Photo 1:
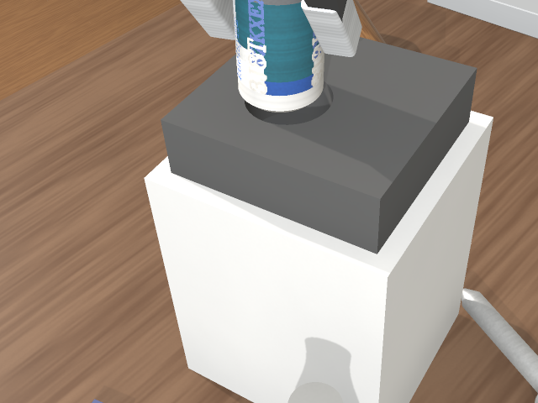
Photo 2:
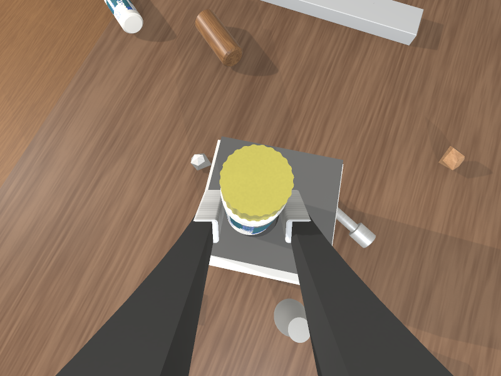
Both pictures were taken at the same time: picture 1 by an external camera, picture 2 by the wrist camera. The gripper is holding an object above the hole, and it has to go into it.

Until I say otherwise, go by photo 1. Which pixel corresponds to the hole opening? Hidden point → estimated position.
[288, 97]
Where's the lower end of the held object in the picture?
[280, 91]
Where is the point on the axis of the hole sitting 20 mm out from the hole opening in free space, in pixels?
[285, 37]
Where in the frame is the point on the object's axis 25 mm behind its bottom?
[279, 14]
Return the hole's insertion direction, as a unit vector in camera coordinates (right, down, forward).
[0.06, 0.73, 0.69]
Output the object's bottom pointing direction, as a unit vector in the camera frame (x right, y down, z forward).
[0.02, 0.72, 0.69]
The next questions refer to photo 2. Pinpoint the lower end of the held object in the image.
[250, 211]
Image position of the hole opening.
[254, 212]
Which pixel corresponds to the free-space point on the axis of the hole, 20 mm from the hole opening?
[255, 205]
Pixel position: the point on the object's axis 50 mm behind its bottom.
[255, 187]
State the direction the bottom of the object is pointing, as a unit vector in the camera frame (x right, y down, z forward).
[-0.04, 0.25, 0.97]
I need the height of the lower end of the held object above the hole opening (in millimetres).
1.7 mm
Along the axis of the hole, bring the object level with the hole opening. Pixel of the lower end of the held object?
[250, 212]
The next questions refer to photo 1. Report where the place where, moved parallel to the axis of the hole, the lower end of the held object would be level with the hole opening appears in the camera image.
[281, 96]
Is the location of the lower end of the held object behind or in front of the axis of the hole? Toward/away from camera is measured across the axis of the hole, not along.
Behind
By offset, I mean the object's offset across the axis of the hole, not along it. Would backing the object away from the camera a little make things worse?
Yes
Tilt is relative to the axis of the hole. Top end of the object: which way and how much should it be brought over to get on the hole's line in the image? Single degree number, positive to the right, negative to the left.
-2°
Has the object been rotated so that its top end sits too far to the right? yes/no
yes
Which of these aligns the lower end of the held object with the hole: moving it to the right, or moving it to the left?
Right
